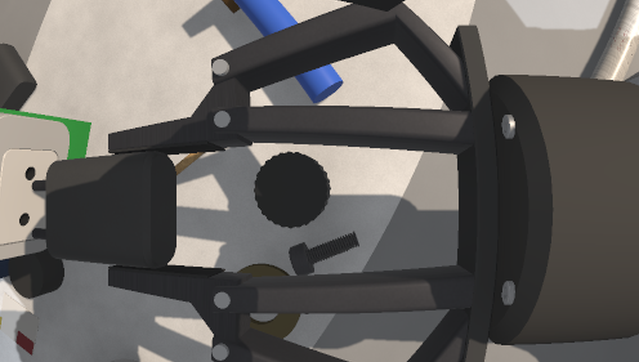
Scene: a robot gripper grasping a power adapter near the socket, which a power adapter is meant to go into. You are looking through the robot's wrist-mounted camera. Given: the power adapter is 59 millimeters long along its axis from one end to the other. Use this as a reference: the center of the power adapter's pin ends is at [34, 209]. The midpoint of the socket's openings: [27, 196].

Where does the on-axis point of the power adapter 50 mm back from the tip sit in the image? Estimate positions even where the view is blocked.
[140, 209]
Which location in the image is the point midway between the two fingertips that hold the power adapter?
[121, 209]
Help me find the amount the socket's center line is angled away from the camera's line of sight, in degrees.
45°
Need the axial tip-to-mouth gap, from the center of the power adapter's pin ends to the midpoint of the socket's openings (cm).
0.4 cm
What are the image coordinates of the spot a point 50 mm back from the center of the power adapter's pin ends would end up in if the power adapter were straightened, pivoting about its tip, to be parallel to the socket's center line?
[139, 248]
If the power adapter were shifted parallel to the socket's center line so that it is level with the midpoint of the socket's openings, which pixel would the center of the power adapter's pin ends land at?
[28, 207]
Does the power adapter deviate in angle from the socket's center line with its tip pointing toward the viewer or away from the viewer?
Away
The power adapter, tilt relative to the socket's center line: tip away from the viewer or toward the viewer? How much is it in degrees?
Away, 6°
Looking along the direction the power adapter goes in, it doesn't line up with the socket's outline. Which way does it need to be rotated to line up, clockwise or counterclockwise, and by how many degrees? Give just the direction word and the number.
counterclockwise 4
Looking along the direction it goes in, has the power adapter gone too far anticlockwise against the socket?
No
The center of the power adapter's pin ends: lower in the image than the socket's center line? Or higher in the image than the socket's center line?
Lower
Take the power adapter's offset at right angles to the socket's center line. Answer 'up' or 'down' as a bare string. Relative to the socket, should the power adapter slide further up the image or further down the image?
up
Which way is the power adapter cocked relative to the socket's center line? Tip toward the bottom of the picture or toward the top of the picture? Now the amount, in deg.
Down, 14°
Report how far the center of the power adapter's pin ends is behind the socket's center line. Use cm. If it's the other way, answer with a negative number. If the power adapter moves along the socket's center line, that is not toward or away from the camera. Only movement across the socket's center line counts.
0.3
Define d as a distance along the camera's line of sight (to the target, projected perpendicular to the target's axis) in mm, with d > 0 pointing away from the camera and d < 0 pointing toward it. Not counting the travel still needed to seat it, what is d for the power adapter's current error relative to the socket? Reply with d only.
3
